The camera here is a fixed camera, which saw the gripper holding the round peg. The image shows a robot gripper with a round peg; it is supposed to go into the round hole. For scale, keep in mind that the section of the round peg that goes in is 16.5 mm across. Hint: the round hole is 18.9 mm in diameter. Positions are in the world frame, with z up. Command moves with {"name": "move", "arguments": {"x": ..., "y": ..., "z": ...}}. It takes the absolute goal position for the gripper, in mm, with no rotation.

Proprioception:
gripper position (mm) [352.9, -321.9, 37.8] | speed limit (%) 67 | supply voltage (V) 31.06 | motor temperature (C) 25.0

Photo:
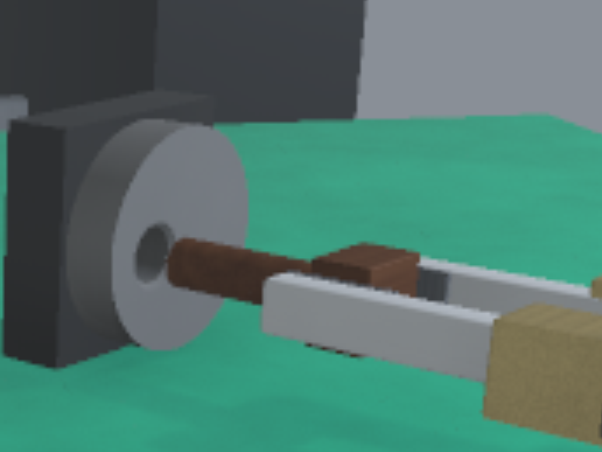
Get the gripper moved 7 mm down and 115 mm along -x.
{"name": "move", "arguments": {"x": 237.9, "y": -321.9, "z": 30.8}}

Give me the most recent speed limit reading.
67%
